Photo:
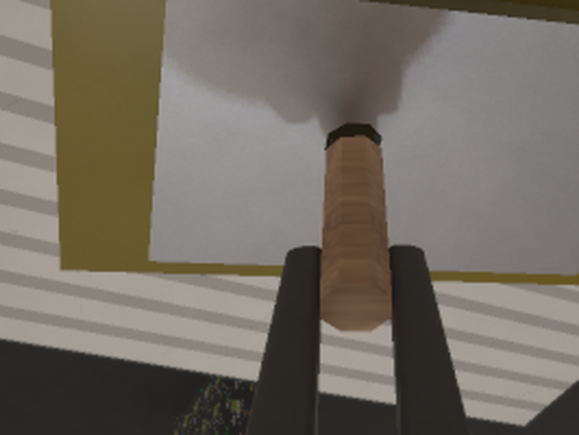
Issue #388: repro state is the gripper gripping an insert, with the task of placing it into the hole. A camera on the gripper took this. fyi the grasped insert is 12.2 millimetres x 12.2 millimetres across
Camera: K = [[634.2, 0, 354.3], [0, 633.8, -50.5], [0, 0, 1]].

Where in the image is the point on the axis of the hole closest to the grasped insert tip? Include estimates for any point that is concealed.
x=356, y=167
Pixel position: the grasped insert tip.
x=354, y=157
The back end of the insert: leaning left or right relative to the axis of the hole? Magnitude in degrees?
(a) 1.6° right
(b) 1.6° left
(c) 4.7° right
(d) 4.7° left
d
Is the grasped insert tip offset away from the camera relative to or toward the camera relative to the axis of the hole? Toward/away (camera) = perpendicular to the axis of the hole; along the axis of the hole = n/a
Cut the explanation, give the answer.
toward
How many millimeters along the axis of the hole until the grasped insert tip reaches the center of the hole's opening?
7.1 mm
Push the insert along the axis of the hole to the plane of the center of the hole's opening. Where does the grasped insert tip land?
x=351, y=133
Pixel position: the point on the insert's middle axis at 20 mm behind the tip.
x=355, y=234
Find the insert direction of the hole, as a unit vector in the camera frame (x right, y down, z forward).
[-0.10, -0.49, 0.86]
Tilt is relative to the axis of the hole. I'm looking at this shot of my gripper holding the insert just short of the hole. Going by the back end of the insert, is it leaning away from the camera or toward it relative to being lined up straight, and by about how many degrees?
Toward the camera, 4.1°
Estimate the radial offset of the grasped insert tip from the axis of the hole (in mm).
3.2 mm
